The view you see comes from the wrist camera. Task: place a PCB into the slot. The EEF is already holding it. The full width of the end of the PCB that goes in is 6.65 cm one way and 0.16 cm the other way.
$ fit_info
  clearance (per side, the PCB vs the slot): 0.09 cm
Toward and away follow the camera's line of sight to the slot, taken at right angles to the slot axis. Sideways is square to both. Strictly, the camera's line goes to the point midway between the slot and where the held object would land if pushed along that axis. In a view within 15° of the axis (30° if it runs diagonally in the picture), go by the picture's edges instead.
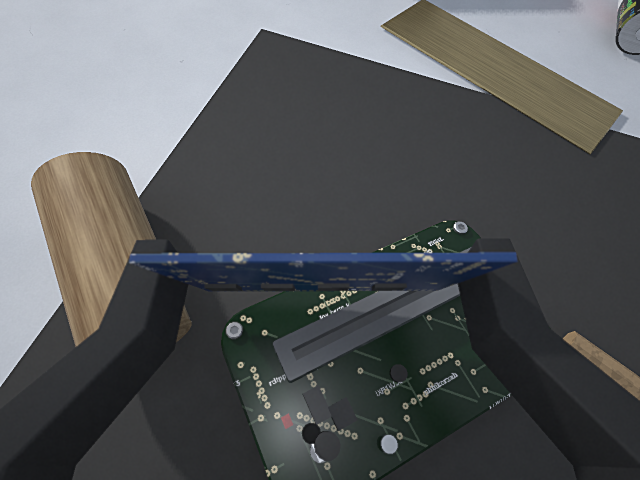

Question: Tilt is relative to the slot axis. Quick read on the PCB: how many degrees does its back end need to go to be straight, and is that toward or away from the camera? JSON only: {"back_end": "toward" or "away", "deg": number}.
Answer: {"back_end": "away", "deg": 13.5}
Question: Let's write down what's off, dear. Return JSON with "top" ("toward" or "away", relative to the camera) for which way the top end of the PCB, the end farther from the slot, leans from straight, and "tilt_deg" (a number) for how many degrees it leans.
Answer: {"top": "toward", "tilt_deg": 13.5}
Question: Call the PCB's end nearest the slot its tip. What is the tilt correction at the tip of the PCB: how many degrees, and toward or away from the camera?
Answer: 13.5° toward the camera
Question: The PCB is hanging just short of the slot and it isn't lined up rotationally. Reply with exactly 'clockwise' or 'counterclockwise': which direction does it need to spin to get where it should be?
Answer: counterclockwise
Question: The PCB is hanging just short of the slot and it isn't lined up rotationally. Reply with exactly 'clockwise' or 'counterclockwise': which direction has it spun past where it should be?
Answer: clockwise
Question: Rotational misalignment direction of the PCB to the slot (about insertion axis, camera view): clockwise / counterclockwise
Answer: clockwise
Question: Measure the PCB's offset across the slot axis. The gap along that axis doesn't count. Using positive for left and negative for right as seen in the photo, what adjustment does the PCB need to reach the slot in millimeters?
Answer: -21 mm
